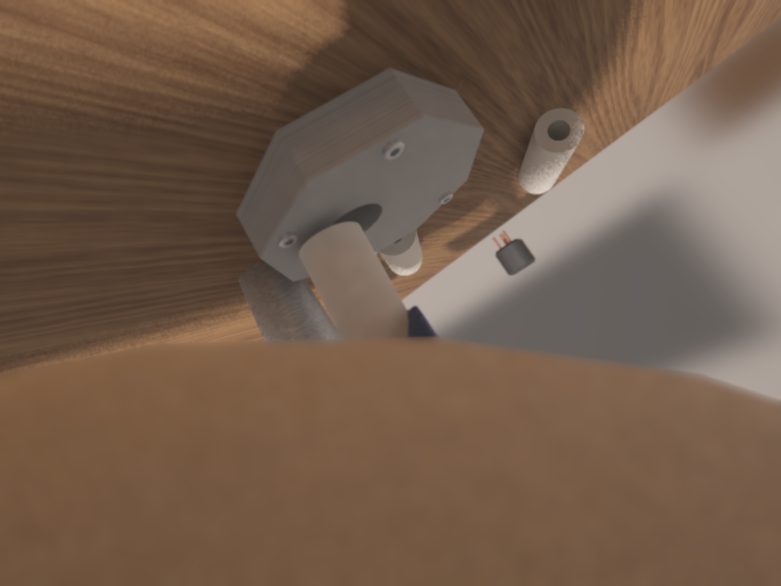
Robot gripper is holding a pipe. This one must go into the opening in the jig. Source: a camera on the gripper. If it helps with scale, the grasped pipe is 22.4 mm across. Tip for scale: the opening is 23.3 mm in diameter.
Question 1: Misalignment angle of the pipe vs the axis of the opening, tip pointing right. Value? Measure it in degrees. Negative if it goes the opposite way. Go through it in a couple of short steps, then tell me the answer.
Tip at [330, 241]
30 mm back along its center line: [372, 320]
If it were straight, that would be at [376, 318]
The difference has a component of 3.9 px left
At about 3.15 px/mm, that's 3.9 / 3.15 = 1.2 mm
Its tail end leans asin(1.2 / 30) = 2° that way, so its tip points right
So: 2
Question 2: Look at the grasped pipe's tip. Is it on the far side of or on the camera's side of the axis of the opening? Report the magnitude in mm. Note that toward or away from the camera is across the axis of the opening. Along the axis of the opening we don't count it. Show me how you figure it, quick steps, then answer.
Tip at [330, 241], opening at [353, 224]
Gap along the axis ≈ 3.5 mm
Pushed straight in, it lands at [325, 233]
Its miss has a component of 7.7 px towards the camera
Scale that way ≈ 1.15 px/mm
Offset = 7.7 / 1.15 = 6.7 mm
So: camera's side, 6.7 mm
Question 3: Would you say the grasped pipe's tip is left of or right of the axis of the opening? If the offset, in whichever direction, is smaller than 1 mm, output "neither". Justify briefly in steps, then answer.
Tip at [330, 241], opening at [353, 224]
Gap along the axis ≈ 3.5 mm
Pushed straight in, it lands at [325, 233]
Its miss has a component of 28.6 px left
Scale that way ≈ 2.92 px/mm
Offset = 28.6 / 2.92 = 9.8 mm
So: left
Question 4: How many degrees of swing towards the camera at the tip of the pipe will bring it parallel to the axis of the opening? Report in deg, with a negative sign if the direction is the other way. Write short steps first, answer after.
If it were straight, the pipe would be seen about 68° from end-on
It's seen about 69° from end-on
Its tail end leans 69 - 68 = 1° away from the camera, so its tip points towards the camera
So: -1
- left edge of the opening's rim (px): [325, 241]
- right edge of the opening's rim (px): [382, 208]
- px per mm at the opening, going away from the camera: 1.1
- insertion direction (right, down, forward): [-0.51, -0.84, 0.18]
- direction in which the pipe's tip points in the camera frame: [-0.48, -0.86, 0.17]
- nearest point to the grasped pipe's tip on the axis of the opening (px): [358, 233]
